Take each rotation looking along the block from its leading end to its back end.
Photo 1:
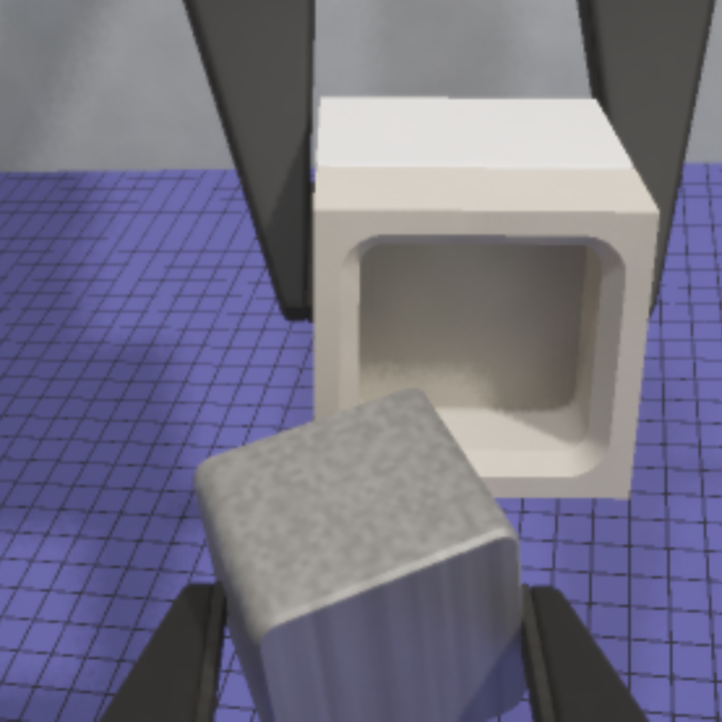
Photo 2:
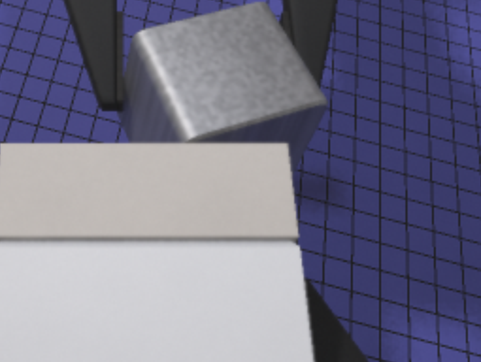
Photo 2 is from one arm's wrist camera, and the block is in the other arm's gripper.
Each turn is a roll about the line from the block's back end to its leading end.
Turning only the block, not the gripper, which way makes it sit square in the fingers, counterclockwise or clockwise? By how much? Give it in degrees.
counterclockwise, 7°
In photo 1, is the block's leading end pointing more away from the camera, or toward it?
away
